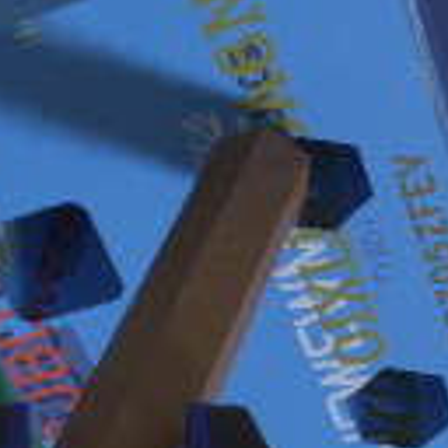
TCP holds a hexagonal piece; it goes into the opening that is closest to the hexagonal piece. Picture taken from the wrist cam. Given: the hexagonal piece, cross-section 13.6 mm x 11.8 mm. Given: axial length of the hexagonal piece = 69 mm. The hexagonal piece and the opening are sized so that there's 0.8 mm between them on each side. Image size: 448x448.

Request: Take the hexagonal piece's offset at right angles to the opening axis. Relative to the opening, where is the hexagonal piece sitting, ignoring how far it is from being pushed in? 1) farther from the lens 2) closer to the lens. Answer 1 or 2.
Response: 2
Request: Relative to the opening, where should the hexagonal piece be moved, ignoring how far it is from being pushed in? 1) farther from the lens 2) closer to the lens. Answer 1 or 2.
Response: 1
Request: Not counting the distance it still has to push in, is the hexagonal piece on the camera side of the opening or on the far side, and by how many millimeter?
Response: On the camera side, 4 mm.
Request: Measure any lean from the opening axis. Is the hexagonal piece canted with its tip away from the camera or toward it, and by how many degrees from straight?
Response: Tip toward the camera, 7°
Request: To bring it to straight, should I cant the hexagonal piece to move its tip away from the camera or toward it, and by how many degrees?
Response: Tip away from the camera, 7°
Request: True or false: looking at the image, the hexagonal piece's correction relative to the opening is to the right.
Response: True
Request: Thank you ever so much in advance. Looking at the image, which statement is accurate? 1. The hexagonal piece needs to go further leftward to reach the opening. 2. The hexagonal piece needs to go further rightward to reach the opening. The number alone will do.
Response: 2
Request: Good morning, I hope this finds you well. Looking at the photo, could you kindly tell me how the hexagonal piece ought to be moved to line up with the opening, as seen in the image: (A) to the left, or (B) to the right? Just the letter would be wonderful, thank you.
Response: B
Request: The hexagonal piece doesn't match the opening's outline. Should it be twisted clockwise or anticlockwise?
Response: anticlockwise
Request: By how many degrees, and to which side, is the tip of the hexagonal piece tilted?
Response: 14° to the right
